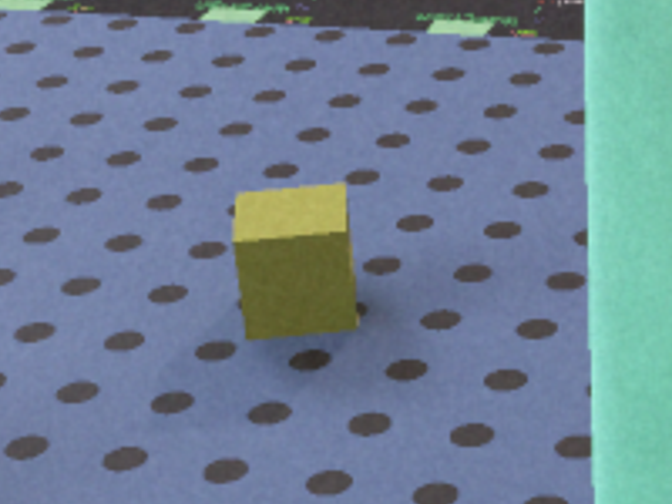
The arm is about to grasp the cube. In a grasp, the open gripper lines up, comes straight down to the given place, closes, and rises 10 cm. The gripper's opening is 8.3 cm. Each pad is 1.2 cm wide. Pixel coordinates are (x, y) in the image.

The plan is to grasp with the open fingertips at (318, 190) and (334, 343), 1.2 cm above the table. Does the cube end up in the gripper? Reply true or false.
true
